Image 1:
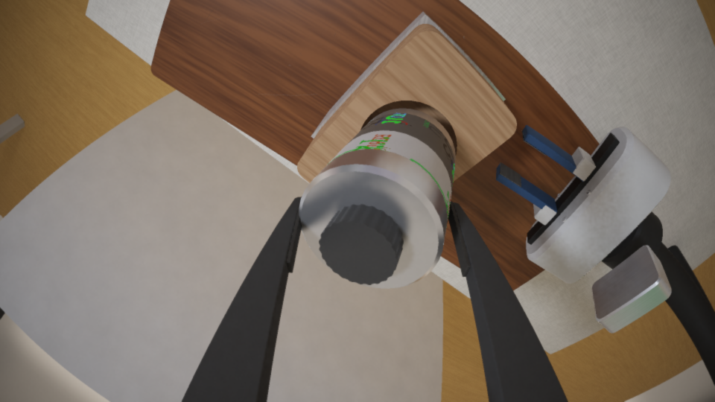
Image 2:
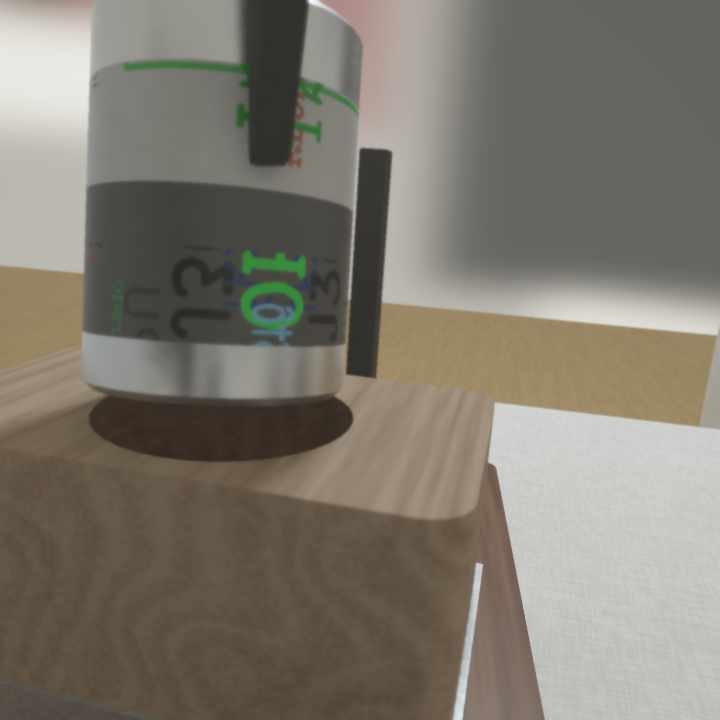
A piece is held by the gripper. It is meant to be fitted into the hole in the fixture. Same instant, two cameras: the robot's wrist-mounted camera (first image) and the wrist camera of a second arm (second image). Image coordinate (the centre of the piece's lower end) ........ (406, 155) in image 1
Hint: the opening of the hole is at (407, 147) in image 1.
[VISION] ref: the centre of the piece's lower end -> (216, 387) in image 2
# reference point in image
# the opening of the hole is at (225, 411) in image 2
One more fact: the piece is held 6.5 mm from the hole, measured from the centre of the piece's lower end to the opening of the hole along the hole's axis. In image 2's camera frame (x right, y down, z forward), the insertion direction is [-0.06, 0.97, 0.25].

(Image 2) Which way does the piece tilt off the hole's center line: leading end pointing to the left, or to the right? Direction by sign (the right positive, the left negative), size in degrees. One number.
-1.7
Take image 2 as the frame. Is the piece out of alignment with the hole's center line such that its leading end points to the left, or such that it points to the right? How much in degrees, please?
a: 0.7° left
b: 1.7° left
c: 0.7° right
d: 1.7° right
b
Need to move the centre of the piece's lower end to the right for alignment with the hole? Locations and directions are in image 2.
yes
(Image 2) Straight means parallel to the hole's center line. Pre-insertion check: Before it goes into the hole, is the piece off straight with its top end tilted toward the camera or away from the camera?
Its top end is tilted 9.8° away from the camera.
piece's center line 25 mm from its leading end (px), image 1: (398, 172)
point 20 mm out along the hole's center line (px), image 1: (406, 162)
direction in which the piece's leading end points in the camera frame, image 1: [0.32, -0.50, 0.80]
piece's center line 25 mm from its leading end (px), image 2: (220, 289)
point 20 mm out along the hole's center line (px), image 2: (227, 335)
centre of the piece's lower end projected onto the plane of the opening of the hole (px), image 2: (216, 411)
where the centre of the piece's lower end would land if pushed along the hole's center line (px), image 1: (406, 151)
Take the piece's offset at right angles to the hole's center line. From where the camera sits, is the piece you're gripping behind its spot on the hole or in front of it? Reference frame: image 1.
Behind
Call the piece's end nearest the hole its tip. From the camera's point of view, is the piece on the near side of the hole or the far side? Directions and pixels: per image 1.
The far side.
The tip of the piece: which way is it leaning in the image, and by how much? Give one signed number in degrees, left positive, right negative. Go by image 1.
-8.9°
